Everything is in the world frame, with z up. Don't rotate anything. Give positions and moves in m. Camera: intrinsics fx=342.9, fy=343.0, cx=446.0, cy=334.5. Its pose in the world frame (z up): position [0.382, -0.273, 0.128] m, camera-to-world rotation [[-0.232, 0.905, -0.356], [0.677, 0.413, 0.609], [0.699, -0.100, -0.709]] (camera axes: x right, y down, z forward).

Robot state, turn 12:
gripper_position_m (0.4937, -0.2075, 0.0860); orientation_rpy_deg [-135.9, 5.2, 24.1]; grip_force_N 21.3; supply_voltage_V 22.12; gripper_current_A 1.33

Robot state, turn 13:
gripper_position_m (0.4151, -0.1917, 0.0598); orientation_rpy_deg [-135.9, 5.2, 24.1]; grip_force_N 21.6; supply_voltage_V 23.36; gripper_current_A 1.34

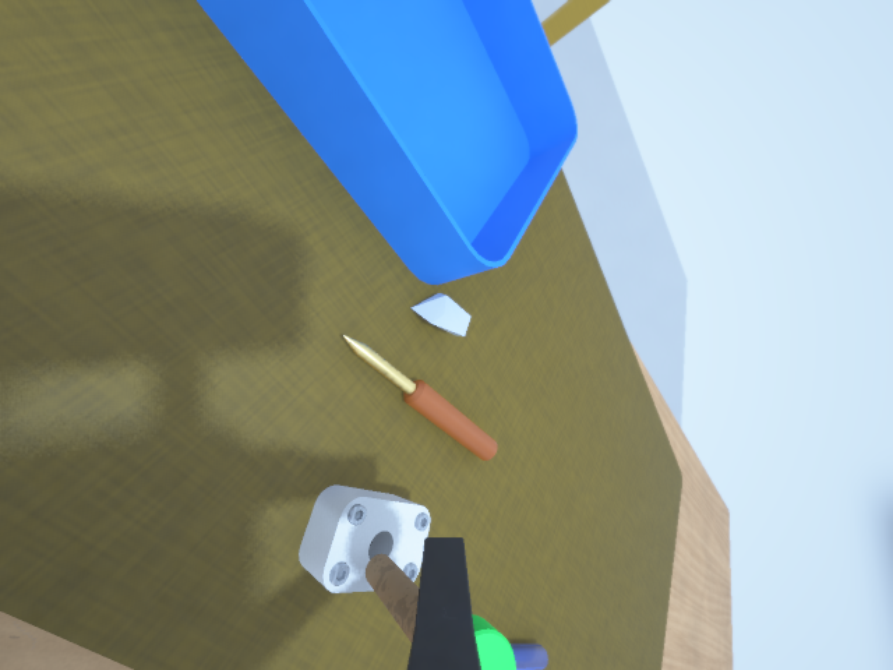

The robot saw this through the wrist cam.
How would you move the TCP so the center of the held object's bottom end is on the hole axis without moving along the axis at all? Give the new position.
(0.4088, -0.1921, 0.0598)
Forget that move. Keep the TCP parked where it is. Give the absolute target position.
(0.4151, -0.1917, 0.0598)
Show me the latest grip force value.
21.6 N
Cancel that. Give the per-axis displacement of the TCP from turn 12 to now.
(-0.0786, 0.0158, -0.0262)
